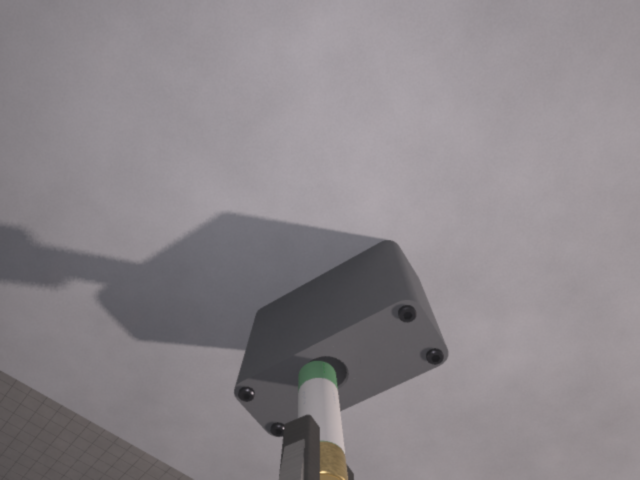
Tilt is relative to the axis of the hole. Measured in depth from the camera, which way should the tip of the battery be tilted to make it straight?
Toward the camera

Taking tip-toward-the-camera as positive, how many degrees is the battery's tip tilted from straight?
-5 degrees

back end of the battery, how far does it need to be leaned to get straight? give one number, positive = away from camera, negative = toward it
+5°

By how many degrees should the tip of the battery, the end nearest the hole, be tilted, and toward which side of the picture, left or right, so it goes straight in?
3° to the right

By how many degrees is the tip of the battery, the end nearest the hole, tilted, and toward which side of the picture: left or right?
3° to the left

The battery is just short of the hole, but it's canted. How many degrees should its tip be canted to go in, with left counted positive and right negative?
-3°

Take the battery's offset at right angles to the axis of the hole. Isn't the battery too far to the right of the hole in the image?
No

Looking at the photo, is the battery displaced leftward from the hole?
Yes
